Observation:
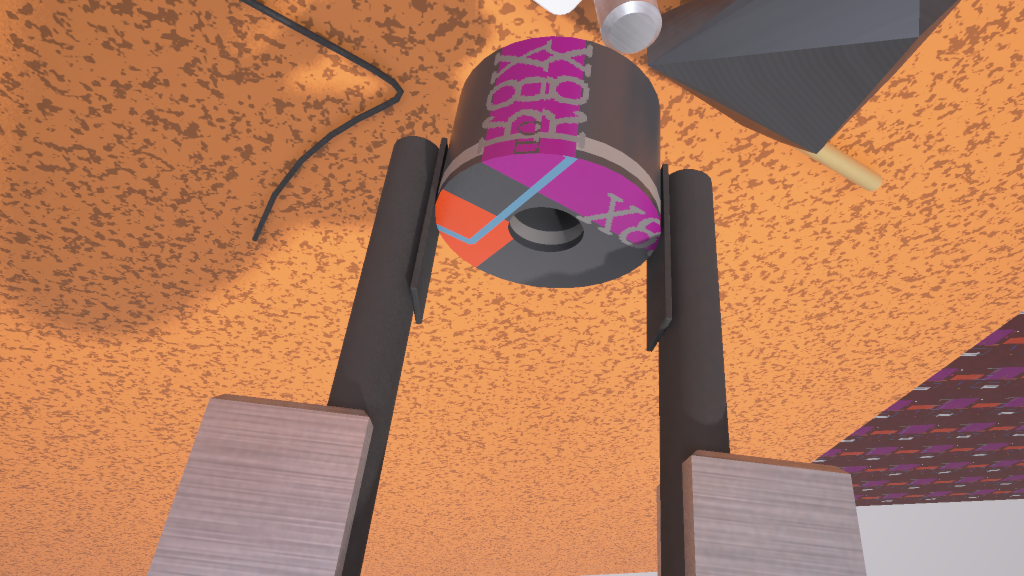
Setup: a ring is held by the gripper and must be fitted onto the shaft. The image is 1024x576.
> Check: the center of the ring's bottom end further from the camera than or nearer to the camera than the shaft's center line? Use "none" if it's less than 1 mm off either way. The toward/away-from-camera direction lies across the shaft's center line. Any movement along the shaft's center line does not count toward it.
further
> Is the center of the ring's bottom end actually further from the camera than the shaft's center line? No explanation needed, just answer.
yes
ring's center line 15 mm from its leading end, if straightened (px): (568, 192)
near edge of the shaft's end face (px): (630, 13)
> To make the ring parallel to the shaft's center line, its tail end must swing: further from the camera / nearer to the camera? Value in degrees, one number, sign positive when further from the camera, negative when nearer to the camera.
-0.1
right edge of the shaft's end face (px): (655, 27)
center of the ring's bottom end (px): (558, 119)
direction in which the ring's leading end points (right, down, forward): [0.12, -0.86, 0.50]
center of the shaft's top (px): (632, 33)
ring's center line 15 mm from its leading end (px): (549, 195)
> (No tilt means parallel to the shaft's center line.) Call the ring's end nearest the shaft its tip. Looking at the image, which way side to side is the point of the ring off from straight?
Right
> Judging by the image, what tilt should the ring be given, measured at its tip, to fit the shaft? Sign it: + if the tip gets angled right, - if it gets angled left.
-10.5°
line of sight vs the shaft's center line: 37.5°
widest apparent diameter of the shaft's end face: 48 px
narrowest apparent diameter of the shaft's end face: 38 px
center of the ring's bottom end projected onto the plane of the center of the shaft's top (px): (554, 92)
